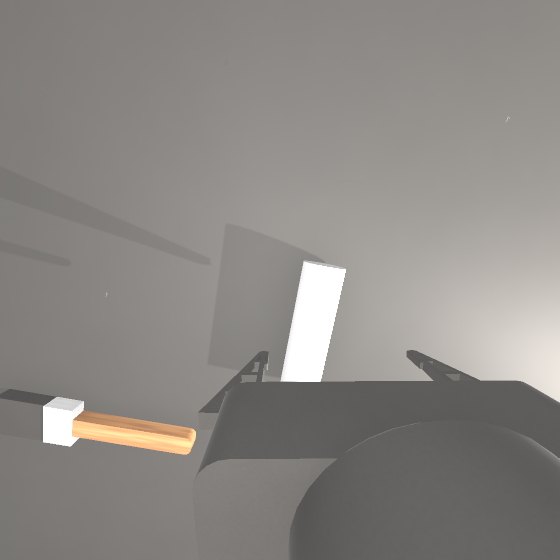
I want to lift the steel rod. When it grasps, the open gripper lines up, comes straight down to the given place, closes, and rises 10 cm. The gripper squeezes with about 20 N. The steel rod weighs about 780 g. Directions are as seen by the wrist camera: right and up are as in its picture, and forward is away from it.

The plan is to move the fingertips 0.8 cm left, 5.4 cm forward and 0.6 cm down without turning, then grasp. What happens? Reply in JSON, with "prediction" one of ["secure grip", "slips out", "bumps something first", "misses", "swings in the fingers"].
{"prediction": "secure grip"}

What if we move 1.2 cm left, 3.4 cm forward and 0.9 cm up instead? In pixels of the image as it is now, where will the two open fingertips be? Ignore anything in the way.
(255, 328) and (365, 327)

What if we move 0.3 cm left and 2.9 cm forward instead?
(266, 341) and (380, 340)

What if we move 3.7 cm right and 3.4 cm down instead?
(327, 407) and (464, 406)

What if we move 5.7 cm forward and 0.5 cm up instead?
(271, 327) and (369, 326)
